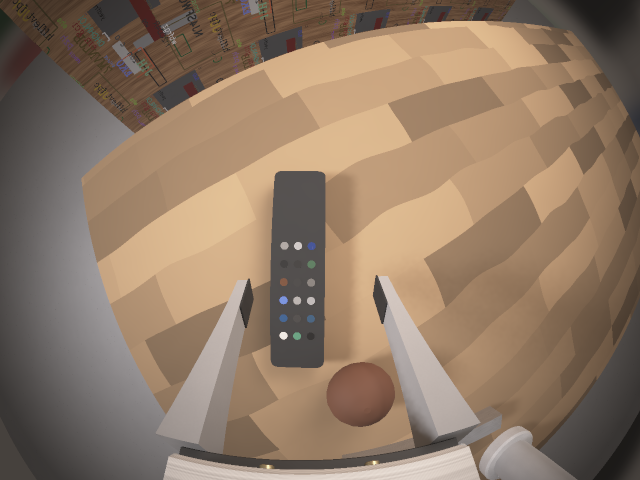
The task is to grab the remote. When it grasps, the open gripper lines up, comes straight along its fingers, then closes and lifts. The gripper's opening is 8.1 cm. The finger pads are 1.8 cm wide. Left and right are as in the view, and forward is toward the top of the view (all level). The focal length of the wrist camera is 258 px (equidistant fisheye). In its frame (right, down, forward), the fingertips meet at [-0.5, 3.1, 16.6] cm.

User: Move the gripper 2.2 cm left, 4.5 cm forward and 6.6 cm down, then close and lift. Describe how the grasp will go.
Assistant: It's held firmly, and lifts cleanly.

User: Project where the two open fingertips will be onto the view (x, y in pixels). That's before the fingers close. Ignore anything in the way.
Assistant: [245, 235] and [332, 233]

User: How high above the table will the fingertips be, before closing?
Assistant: 1.0 cm
